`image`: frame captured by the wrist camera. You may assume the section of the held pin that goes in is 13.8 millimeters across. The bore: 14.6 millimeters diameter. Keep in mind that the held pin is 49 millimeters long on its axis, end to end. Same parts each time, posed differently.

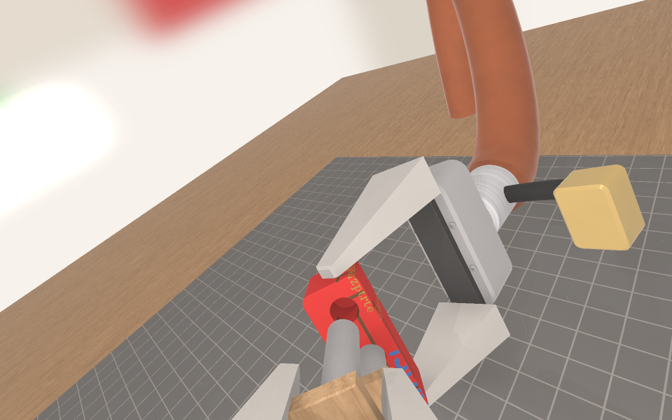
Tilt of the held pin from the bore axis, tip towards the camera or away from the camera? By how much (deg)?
0 degrees

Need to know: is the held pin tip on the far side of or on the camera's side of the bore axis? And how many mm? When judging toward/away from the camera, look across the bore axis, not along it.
0 mm

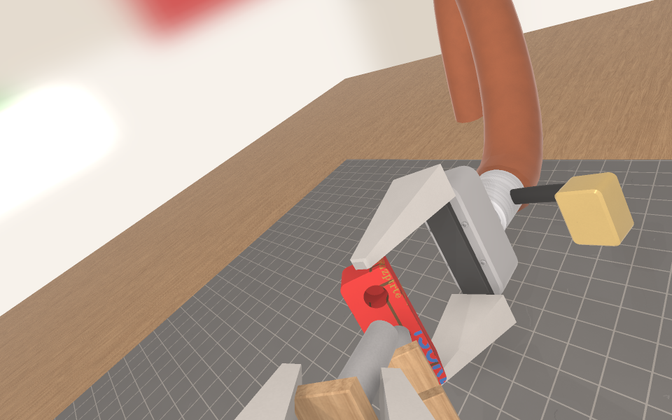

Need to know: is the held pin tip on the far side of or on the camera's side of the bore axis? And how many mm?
camera's side, 8 mm

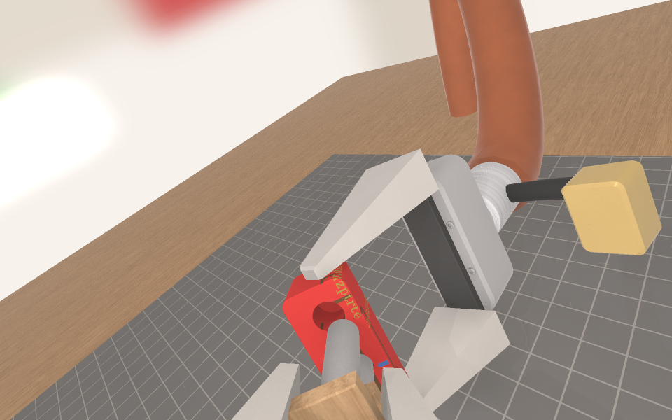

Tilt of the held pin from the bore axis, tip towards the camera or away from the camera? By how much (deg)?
0 degrees

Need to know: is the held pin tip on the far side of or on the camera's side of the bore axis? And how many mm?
far side, 5 mm

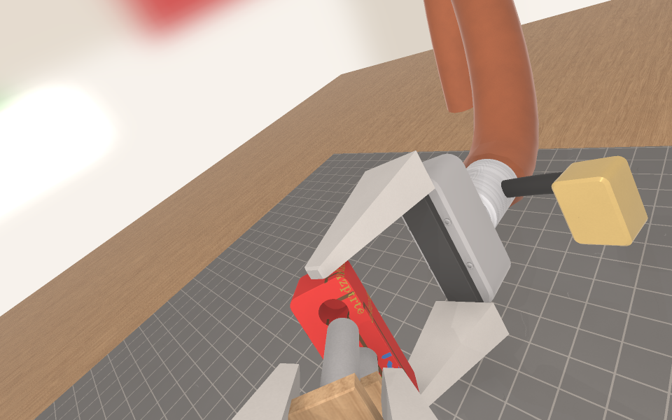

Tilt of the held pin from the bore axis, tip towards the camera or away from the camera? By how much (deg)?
towards, 1 degree

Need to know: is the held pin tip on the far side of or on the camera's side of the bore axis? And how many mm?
far side, 1 mm

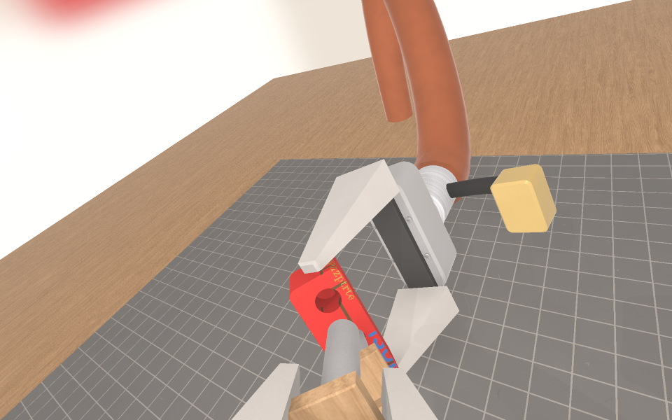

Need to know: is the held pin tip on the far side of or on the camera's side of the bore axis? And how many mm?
camera's side, 3 mm

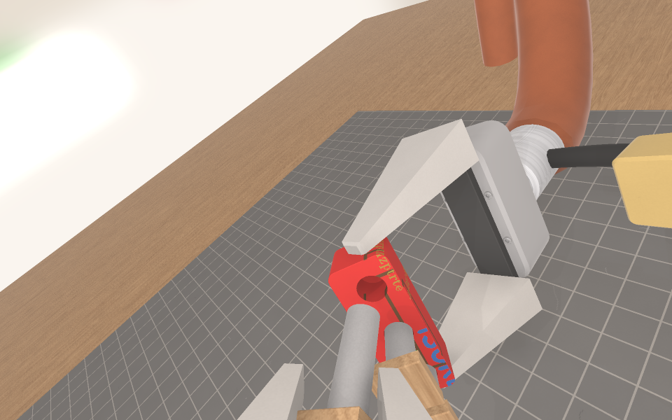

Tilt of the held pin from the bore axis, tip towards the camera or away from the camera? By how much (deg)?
towards, 15 degrees

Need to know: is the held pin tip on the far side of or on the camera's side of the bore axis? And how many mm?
0 mm

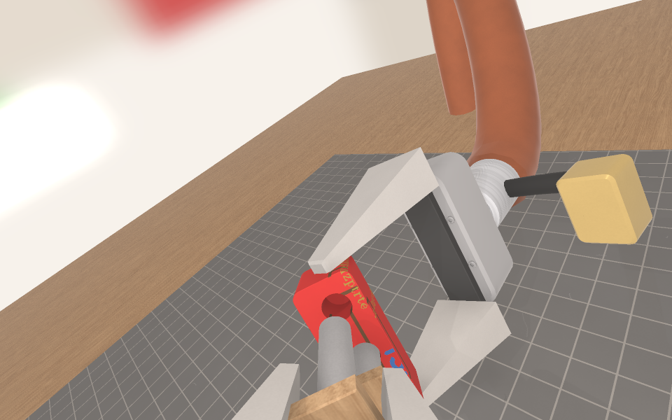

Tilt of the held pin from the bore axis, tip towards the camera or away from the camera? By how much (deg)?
towards, 3 degrees

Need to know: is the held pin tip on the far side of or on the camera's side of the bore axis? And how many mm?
far side, 4 mm

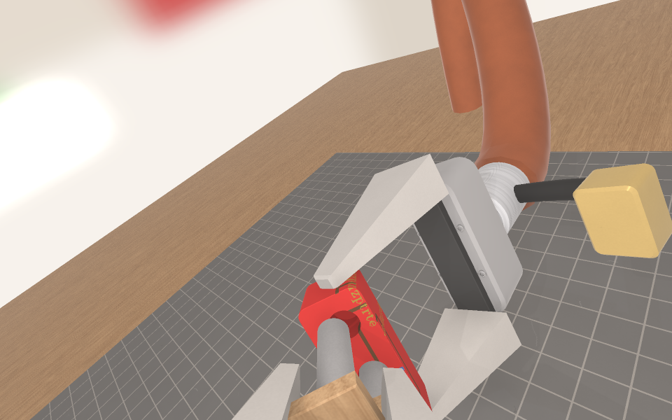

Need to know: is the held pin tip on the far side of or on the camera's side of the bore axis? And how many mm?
far side, 1 mm
